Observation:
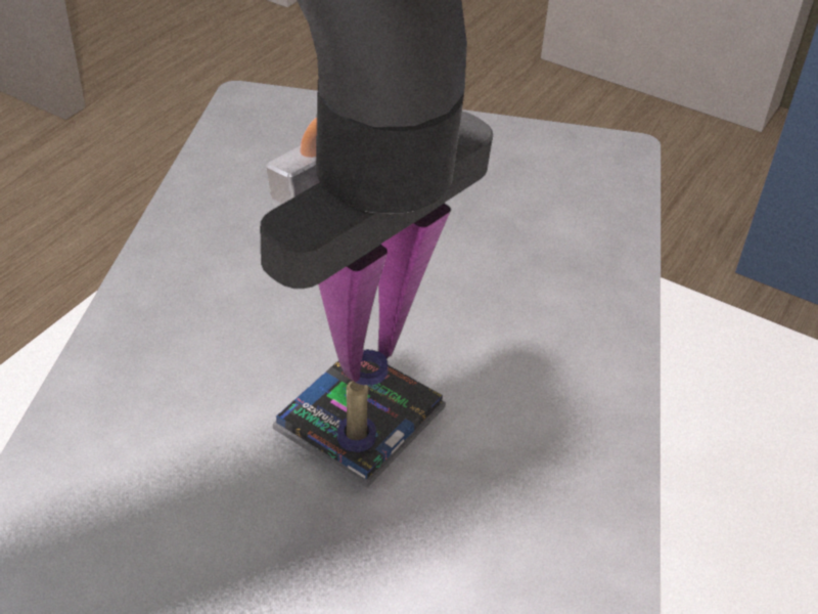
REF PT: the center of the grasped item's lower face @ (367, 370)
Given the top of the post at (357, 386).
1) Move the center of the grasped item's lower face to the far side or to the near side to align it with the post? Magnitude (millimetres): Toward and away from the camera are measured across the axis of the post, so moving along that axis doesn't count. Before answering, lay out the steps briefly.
Leading end at (367, 370), post at (357, 386)
Gap along the axis ≈ 7.3 mm
Pushed straight on, it lands at (367, 378)
Its miss has a component of 7.3 px to the far side
Scale that way ≈ 1.15 px/mm
Offset = 7.3 / 1.15 = 6.3 mm
=> Near side, 6.3 mm

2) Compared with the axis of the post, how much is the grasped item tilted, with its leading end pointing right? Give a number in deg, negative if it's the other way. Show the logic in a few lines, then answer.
Leading end at (367, 370)
10 mm back along its center line: (367, 359)
If it were straight, that would be at (367, 359)
The difference has a component of 0.0 px right
At about 1.59 px/mm, that's 0.0 / 1.59 = 0.0 mm
Its top leans asin(0.0 / 10) = 0° that way
=> 0

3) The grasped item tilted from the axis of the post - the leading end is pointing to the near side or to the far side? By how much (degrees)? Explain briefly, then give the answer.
Leading end at (367, 370)
10 mm back along its center line: (367, 359)
If it were straight, that would be at (367, 359)
The difference has a component of 0.0 px to the far side
At about 1.14 px/mm, that's 0.0 / 1.14 = 0.0 mm
Its top leans asin(0.0 / 10) = 0° that way
=> 0°
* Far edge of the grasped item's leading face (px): (367, 356)
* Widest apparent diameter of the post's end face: 15 px
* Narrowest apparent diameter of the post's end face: 11 px
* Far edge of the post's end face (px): (357, 380)
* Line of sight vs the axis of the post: 43°
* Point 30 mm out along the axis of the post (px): (357, 352)
